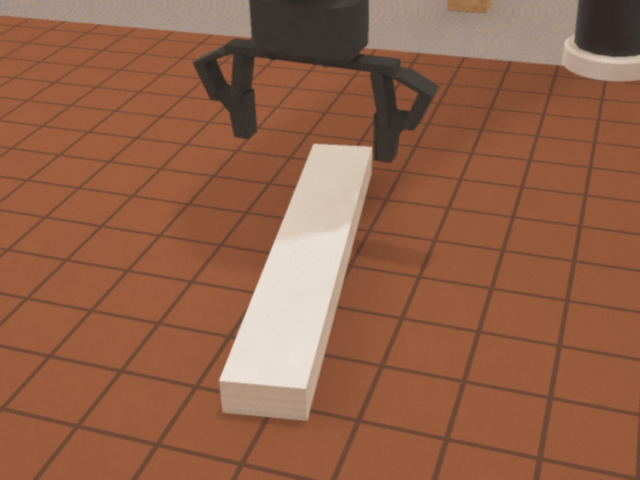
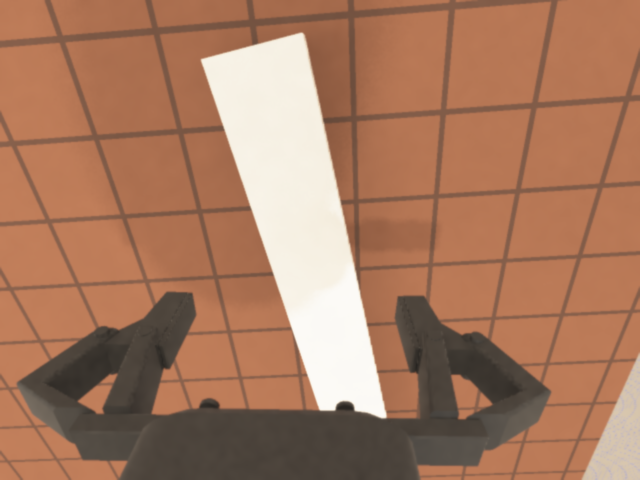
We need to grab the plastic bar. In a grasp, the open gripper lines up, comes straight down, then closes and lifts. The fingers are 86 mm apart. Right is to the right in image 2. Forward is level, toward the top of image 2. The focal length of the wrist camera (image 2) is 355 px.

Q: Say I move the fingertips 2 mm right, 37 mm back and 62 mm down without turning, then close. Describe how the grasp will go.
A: It's held firmly, and lifts cleanly.

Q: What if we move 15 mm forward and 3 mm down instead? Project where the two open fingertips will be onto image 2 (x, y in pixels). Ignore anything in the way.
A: [191, 270] and [398, 273]

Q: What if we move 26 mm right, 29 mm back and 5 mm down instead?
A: [263, 345] and [443, 348]
